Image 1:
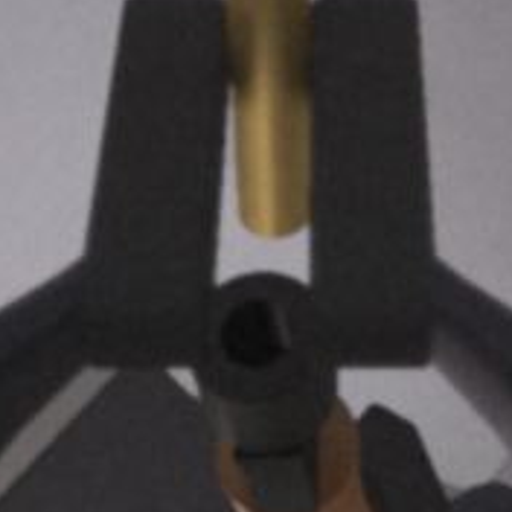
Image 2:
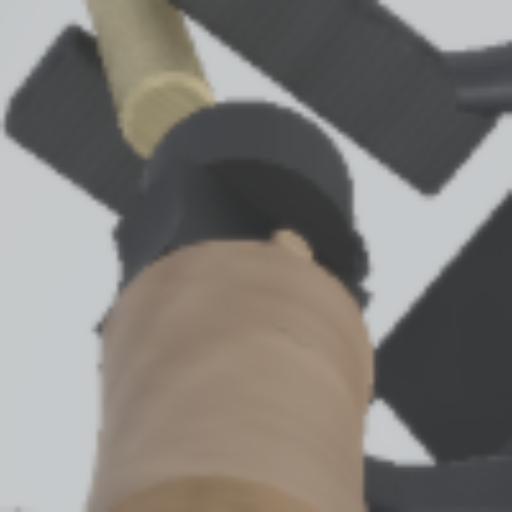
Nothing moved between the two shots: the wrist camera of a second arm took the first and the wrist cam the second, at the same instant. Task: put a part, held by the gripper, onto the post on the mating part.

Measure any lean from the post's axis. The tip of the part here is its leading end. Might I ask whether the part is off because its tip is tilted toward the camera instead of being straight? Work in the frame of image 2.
No
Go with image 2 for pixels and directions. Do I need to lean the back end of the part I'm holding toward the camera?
No.
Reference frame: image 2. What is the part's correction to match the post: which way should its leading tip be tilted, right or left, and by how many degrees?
Left, 10.0 degrees
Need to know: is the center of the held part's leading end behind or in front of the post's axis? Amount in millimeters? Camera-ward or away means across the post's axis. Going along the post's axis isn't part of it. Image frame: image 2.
behind, 1 mm
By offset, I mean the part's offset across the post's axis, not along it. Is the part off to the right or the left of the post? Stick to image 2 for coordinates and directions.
It's off to the right.
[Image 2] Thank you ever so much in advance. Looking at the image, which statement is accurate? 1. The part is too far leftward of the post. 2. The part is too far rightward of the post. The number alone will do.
2
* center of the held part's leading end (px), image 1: (256, 332)
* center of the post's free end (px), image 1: (275, 215)
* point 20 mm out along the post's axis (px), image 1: (280, 362)
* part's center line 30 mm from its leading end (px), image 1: (295, 478)
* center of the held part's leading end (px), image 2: (247, 197)
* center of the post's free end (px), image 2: (171, 121)
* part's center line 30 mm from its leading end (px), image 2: (231, 434)
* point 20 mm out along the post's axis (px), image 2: (215, 252)
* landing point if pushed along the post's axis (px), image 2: (217, 119)
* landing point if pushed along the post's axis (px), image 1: (252, 236)
